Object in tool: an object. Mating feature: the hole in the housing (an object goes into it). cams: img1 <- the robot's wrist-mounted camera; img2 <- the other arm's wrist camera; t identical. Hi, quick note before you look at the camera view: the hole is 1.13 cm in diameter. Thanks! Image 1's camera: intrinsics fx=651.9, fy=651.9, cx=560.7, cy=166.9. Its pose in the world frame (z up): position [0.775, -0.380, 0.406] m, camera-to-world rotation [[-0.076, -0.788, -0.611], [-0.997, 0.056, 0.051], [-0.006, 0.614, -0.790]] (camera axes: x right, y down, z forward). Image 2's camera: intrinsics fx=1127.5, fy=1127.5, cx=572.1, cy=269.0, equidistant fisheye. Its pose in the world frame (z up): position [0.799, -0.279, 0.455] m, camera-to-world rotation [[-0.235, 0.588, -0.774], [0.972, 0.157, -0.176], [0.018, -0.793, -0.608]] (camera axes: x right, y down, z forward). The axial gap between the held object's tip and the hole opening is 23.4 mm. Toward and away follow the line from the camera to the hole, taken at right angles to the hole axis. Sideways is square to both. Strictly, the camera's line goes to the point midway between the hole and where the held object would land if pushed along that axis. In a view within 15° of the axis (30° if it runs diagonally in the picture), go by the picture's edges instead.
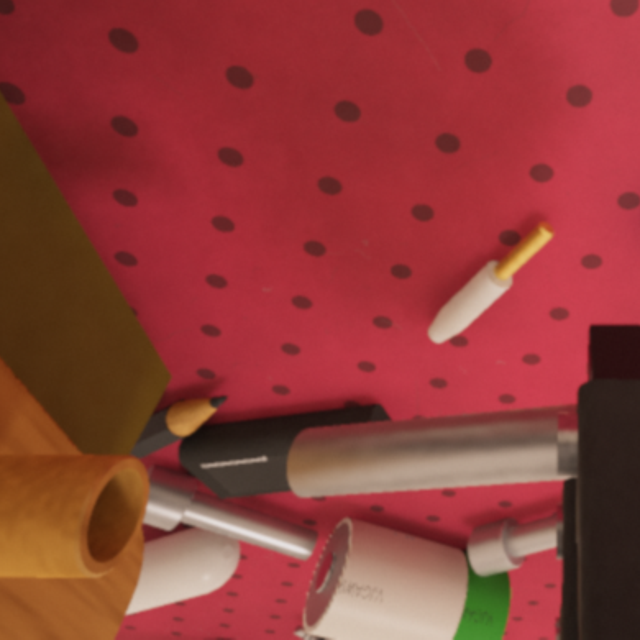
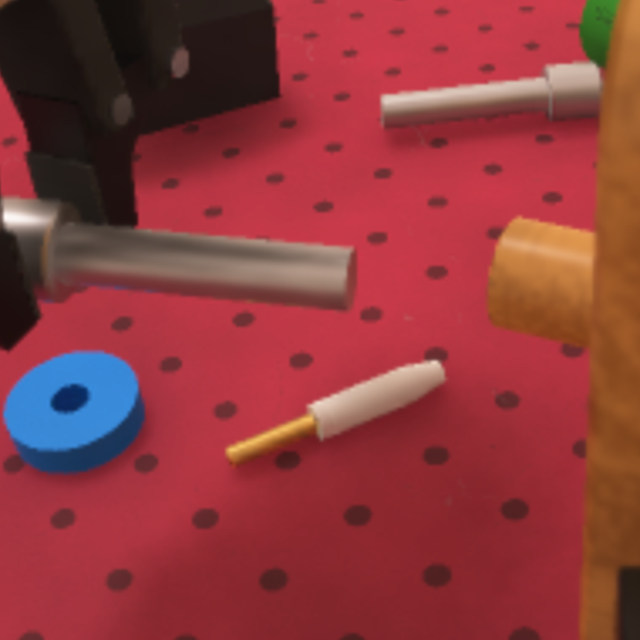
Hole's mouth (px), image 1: (117,514)
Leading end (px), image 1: (307,462)
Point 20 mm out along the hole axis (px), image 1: (265,515)
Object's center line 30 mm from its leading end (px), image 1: (503,446)
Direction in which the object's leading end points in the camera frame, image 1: [-0.96, 0.17, 0.22]
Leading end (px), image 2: (351,279)
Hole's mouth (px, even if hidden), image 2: (506,271)
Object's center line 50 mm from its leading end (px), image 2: (30,249)
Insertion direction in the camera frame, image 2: [0.95, 0.21, -0.24]
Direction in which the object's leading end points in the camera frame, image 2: [1.00, 0.09, 0.02]
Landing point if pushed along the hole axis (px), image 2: (506,316)
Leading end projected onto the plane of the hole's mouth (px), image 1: (144,460)

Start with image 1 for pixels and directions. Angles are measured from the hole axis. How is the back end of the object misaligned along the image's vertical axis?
Tilted up

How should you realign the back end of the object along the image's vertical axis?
Tilt it down

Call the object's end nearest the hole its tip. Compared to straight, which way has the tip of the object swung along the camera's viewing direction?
Away from the camera

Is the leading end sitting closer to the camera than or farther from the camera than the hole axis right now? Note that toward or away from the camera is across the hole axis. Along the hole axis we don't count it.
Farther

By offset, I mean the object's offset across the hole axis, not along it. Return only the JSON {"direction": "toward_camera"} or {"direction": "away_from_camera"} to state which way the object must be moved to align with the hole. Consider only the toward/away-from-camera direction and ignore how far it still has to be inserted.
{"direction": "toward_camera"}

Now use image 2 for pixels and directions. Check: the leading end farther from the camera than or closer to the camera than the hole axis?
Farther

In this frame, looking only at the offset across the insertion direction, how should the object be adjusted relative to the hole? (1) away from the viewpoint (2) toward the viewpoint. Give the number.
2

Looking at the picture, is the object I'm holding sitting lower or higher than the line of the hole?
lower

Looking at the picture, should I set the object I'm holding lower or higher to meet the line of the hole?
higher
